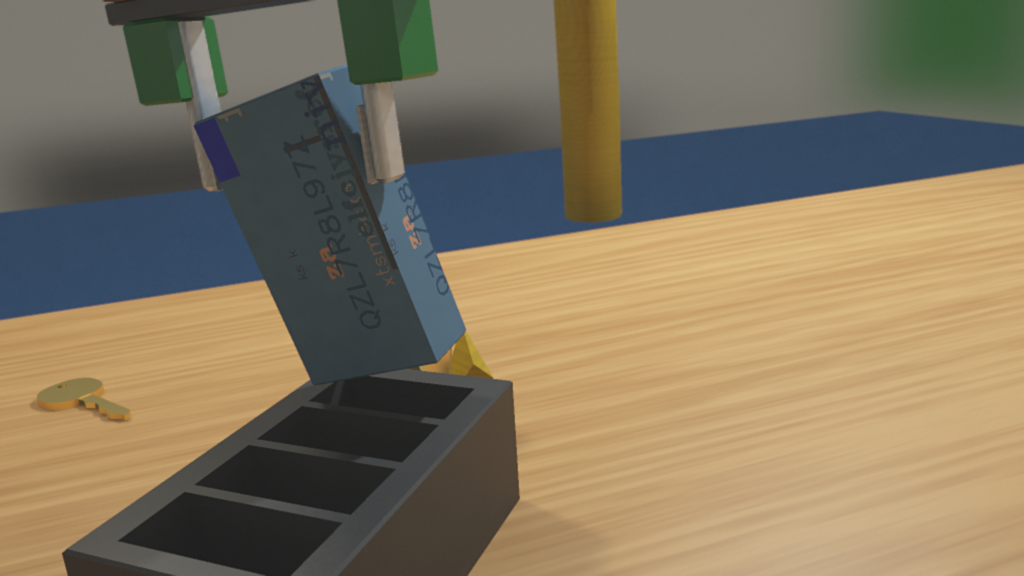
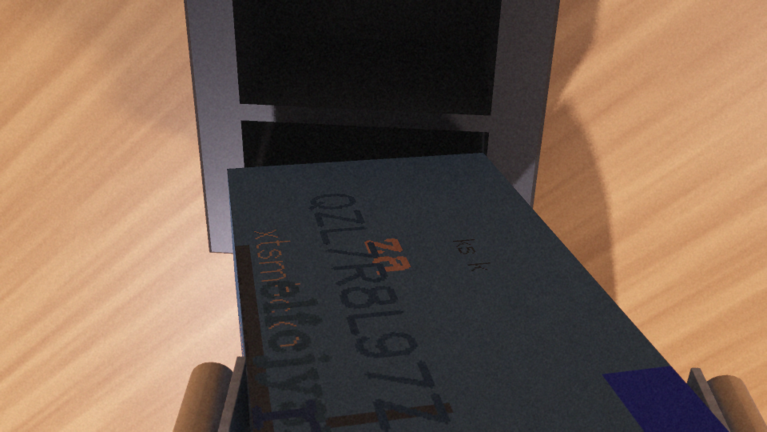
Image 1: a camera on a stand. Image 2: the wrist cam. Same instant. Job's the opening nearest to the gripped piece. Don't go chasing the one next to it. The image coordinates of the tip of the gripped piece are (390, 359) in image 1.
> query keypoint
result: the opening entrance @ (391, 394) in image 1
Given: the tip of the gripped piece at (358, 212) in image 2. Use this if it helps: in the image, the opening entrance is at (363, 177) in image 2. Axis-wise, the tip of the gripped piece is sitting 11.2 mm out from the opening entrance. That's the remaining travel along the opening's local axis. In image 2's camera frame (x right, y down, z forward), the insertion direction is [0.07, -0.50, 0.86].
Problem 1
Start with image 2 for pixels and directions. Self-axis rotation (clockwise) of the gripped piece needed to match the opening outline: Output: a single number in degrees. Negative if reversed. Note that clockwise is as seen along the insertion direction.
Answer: 0

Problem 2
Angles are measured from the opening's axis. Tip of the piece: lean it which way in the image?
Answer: Right

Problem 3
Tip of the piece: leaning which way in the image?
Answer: Left

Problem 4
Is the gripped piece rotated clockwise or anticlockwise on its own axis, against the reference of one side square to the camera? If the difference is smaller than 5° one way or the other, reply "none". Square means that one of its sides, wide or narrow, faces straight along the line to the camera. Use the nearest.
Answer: clockwise

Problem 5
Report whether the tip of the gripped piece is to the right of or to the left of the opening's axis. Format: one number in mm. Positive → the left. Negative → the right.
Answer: -0.3

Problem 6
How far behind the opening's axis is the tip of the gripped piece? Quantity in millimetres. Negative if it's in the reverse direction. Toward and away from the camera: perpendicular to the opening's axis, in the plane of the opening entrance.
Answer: 1.3

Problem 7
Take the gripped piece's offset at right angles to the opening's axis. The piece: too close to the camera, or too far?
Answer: Too far

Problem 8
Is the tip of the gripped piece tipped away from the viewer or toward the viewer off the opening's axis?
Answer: away

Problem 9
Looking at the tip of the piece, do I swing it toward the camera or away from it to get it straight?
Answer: Toward

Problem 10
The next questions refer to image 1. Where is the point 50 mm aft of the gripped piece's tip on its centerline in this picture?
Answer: (324, 206)

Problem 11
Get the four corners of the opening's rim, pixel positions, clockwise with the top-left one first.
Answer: (308, 401), (346, 373), (475, 388), (444, 419)

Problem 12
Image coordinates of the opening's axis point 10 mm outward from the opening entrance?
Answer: (388, 364)

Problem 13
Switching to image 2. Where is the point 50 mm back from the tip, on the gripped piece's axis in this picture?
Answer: (428, 377)

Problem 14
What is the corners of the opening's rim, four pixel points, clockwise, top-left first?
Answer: (240, 120), (489, 132), (479, 231), (247, 219)

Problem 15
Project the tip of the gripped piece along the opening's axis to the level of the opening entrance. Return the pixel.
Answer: (363, 183)

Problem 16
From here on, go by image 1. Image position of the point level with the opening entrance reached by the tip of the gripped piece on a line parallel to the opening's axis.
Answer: (393, 393)

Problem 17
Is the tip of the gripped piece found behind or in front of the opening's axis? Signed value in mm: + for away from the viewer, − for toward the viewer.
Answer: 1.1
